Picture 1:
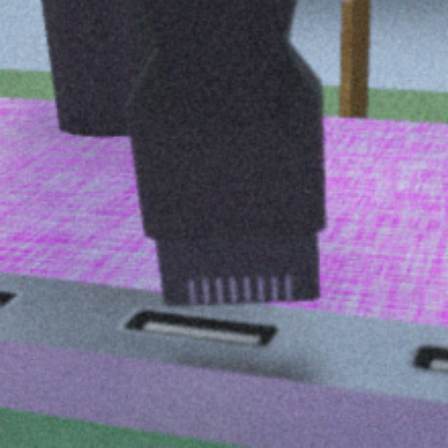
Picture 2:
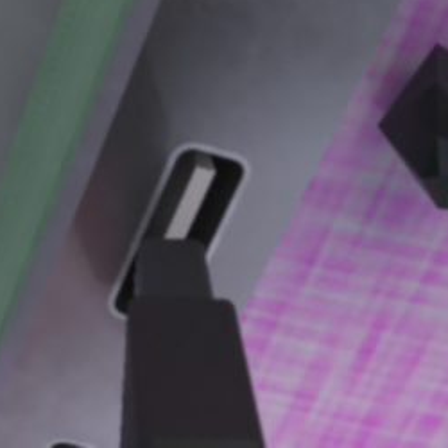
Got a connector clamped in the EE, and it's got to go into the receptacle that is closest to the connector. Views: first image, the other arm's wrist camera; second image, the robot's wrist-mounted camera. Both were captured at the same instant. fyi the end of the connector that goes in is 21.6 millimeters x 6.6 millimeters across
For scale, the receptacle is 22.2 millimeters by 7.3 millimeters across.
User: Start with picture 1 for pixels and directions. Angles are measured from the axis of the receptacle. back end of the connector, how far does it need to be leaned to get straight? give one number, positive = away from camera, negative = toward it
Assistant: +2.0°

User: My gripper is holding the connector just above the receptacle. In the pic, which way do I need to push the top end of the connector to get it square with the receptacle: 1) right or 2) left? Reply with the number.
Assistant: 1

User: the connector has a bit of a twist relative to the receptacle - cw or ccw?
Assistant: ccw

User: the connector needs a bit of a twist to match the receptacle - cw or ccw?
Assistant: cw

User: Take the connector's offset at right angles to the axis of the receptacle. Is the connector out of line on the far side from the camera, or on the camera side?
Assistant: On the camera side, 2.1 mm.

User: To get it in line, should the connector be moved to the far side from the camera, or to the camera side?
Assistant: To the far side from the camera, 2.1 mm.

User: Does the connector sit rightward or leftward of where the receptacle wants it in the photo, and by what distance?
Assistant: Rightward, 6.2 mm

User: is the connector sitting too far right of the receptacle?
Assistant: yes

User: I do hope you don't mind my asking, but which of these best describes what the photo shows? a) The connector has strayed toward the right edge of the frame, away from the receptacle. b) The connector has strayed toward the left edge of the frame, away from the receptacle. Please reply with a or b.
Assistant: a
